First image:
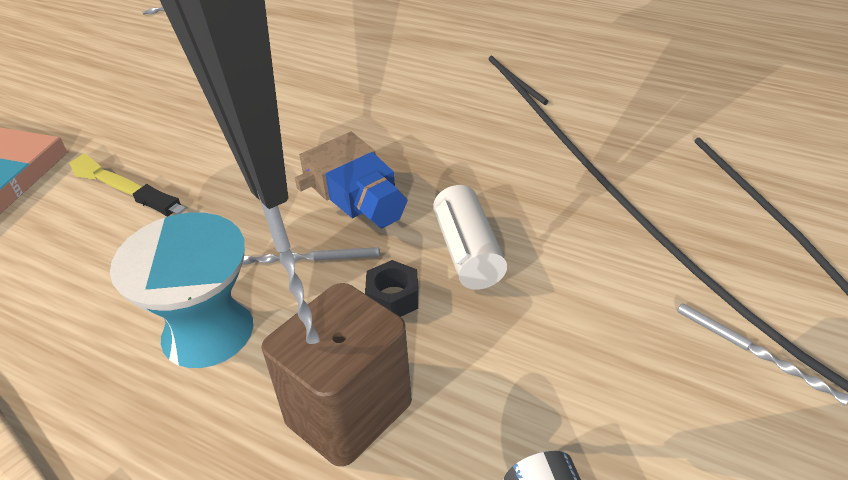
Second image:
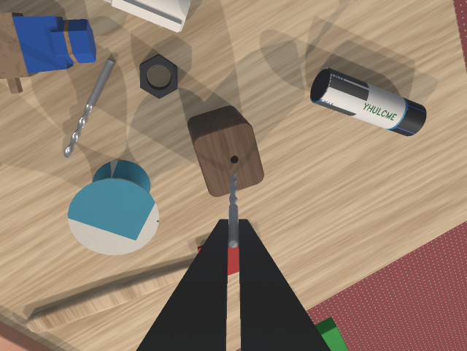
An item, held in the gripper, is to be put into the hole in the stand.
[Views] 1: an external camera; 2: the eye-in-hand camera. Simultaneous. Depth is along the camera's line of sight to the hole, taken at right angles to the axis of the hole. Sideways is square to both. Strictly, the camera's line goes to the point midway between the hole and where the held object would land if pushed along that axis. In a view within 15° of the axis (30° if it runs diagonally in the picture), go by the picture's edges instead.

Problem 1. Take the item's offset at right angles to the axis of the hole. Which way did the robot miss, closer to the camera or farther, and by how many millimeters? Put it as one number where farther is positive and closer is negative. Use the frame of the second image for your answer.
+6.5 mm
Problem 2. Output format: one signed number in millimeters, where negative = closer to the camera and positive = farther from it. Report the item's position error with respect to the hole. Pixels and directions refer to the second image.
6.5
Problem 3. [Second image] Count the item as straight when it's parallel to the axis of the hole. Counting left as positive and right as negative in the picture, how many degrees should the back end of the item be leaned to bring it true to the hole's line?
-10°
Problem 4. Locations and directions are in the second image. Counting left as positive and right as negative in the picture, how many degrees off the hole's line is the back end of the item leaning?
10°
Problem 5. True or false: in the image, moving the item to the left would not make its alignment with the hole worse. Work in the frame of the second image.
False
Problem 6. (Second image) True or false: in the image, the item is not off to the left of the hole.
False
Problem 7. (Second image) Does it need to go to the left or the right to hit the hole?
right
